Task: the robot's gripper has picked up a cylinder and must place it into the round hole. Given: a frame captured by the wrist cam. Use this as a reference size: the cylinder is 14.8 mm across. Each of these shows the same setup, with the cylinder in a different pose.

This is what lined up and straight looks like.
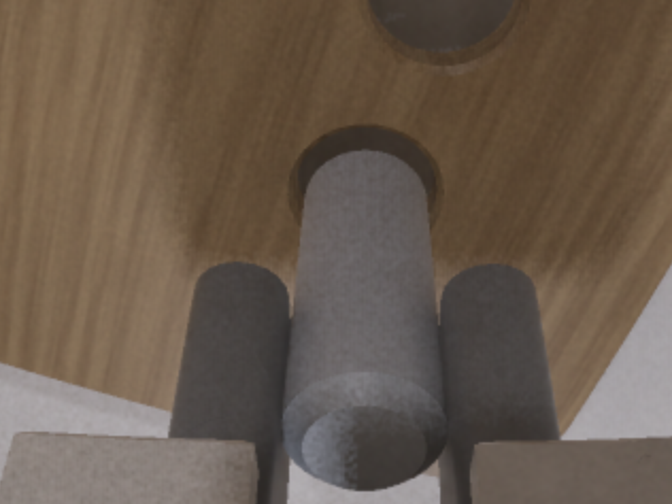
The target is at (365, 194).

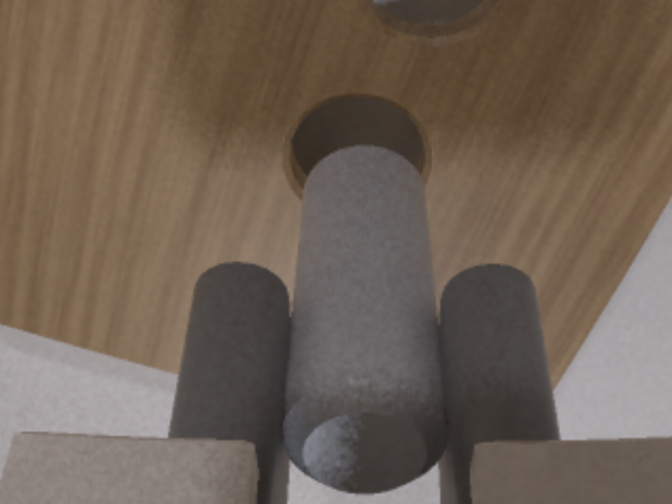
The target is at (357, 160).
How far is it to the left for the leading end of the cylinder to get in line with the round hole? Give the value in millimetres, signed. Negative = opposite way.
1.0
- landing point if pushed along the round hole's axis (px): (364, 160)

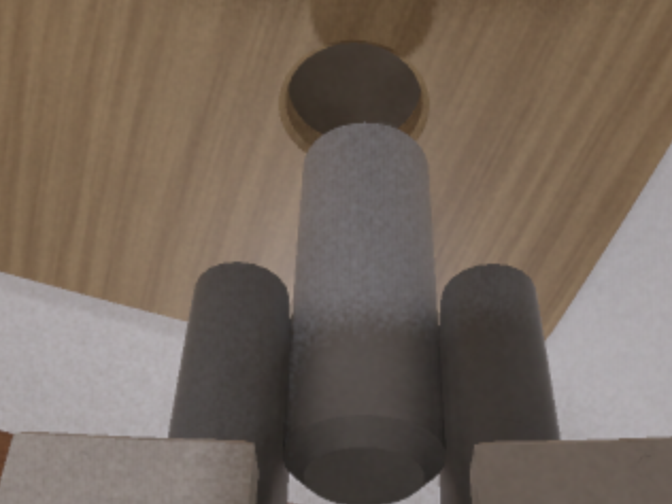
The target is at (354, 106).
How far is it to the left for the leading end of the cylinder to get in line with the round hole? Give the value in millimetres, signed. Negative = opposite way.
1.6
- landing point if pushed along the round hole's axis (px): (366, 113)

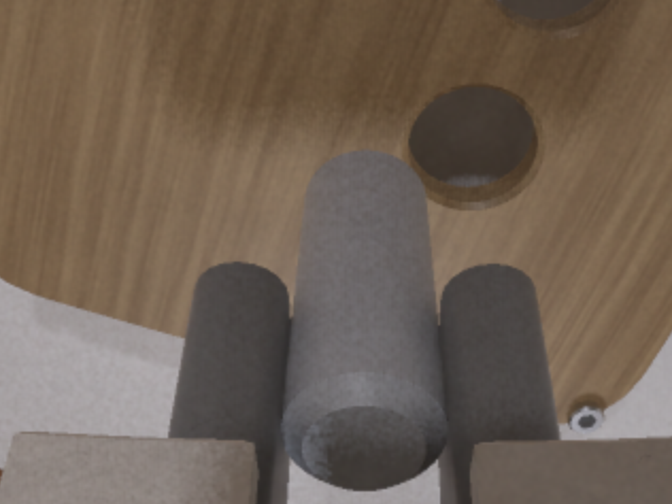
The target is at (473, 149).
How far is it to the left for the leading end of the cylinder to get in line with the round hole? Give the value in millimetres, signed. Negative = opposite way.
-14.4
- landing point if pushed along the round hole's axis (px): (366, 150)

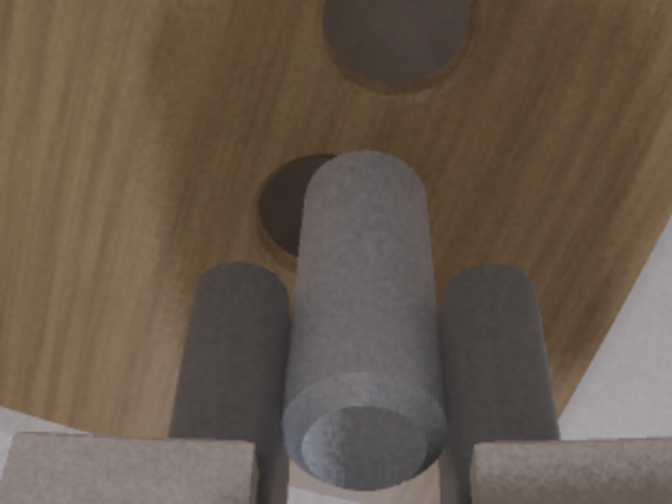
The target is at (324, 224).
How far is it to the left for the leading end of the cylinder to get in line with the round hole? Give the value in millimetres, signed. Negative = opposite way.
5.1
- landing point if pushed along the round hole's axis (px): (365, 193)

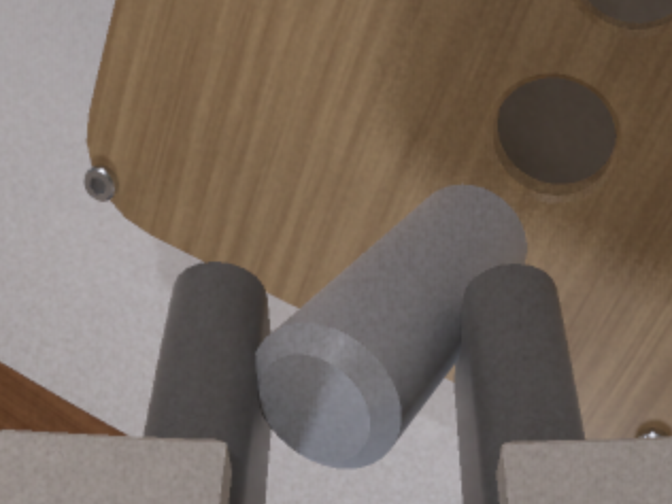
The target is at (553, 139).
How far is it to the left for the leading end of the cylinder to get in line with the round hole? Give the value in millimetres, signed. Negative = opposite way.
-5.3
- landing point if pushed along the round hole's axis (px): (501, 173)

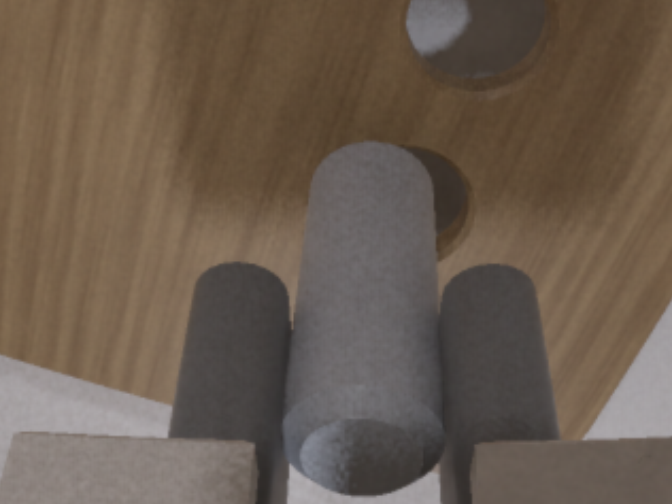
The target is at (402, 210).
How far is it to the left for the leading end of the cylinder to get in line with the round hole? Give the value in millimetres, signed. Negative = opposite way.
-3.8
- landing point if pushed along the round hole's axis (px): (372, 159)

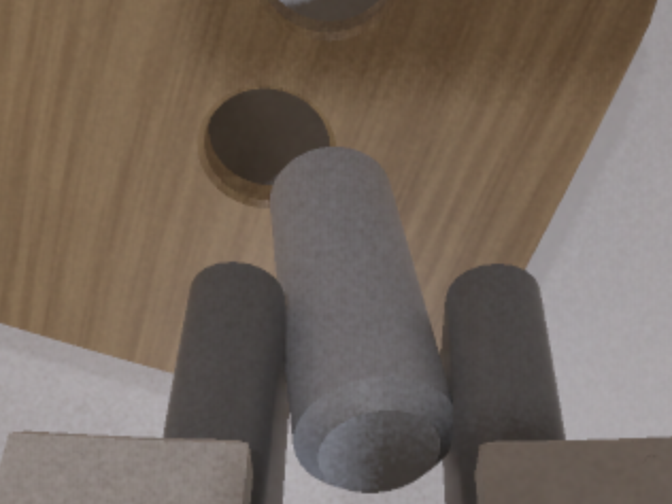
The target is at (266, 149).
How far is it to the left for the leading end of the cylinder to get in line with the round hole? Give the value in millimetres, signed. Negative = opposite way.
8.9
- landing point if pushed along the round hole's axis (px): (333, 134)
